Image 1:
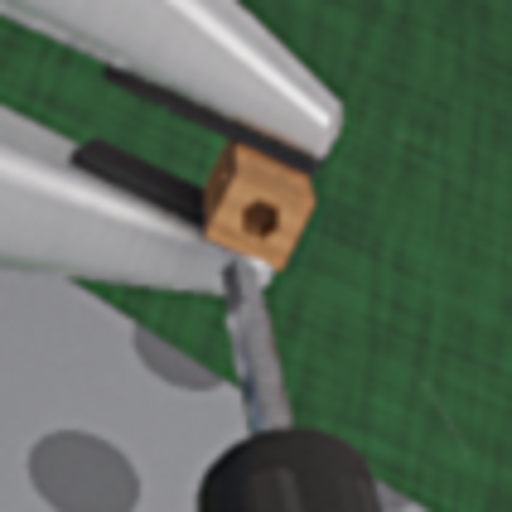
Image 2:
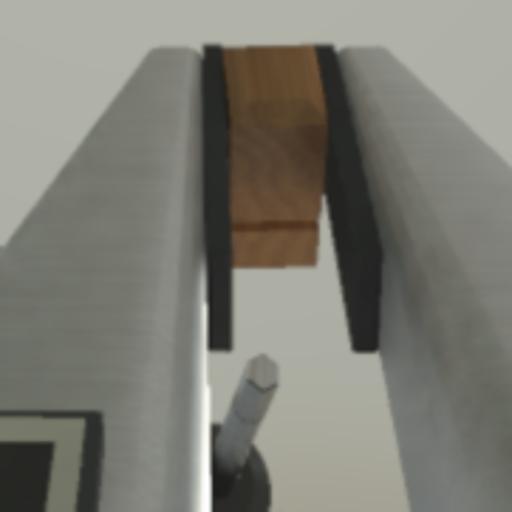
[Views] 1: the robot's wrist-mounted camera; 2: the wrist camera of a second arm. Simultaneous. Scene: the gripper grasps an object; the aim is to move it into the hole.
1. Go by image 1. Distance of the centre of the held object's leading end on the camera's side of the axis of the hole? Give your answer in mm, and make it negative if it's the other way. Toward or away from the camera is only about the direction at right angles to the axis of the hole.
1.4
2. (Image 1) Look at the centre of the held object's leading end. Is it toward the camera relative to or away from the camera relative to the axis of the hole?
toward
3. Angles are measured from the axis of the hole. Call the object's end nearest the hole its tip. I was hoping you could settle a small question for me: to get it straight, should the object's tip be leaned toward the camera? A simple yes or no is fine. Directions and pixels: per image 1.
No
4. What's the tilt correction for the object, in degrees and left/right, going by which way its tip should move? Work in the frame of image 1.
3.6° right
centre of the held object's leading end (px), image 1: [239, 274]
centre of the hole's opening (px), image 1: [259, 221]
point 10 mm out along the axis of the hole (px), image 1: [262, 246]
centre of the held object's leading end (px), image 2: [263, 371]
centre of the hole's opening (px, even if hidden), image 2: [268, 224]
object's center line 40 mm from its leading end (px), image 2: [216, 483]
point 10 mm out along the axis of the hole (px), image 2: [265, 279]
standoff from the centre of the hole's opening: 23.2 mm
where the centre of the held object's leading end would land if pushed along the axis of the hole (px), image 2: [268, 252]
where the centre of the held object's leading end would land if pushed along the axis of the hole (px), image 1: [234, 212]
